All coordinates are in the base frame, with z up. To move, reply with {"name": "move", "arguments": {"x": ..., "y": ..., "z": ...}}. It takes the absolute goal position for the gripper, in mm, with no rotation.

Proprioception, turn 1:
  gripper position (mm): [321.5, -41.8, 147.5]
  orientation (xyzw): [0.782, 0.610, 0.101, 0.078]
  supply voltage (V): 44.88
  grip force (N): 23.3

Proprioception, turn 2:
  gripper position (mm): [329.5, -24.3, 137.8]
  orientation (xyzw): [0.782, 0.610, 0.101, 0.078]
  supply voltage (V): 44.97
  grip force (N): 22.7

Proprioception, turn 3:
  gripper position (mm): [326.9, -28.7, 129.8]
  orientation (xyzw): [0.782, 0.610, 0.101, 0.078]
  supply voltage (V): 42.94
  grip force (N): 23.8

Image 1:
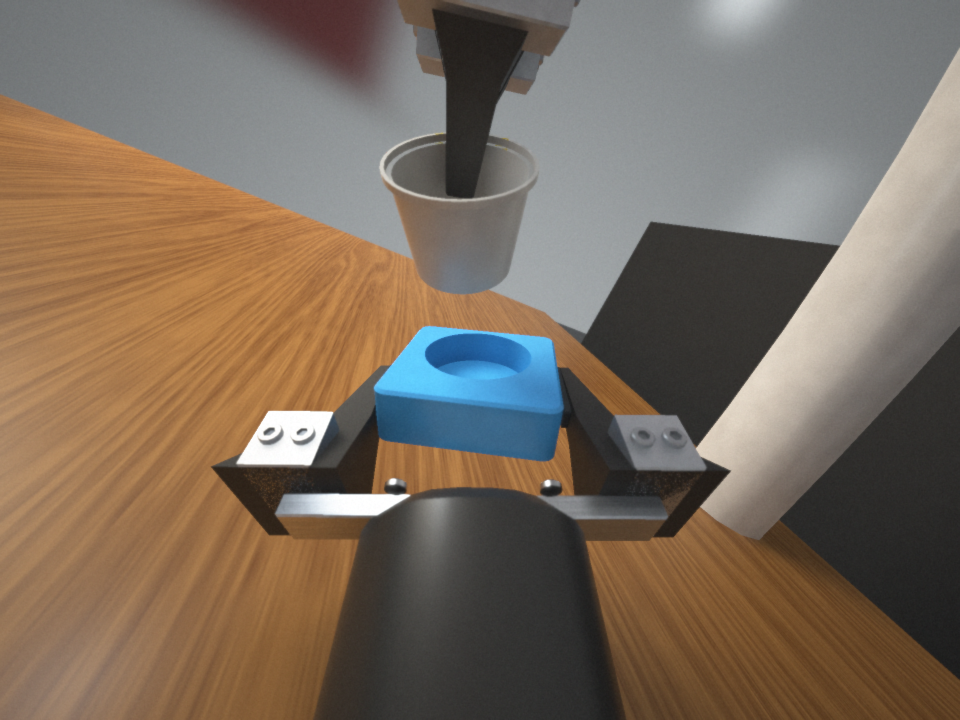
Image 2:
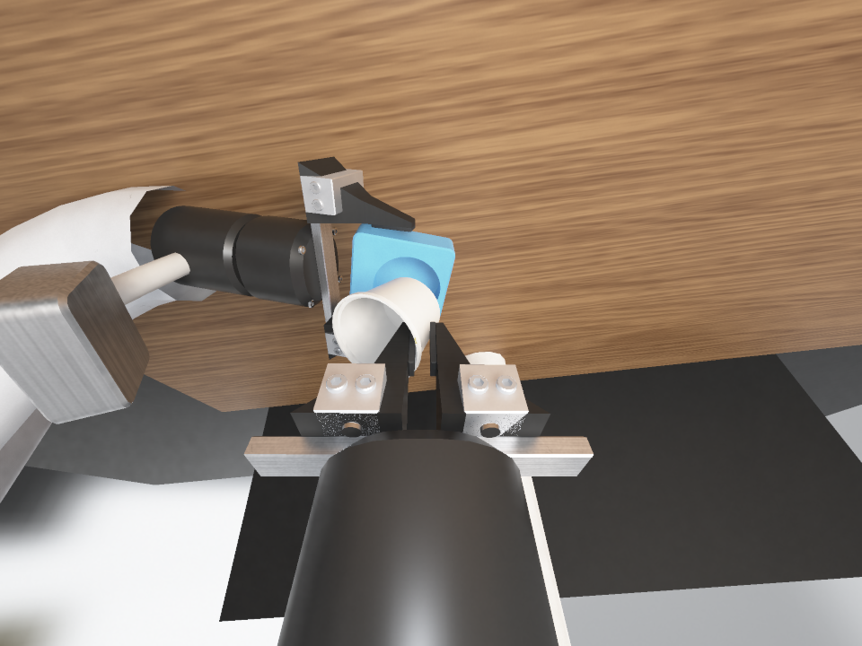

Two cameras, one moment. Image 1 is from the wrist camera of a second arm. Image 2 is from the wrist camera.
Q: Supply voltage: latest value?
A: 42.94 V
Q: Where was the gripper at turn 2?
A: [329.5, -24.3, 137.8]
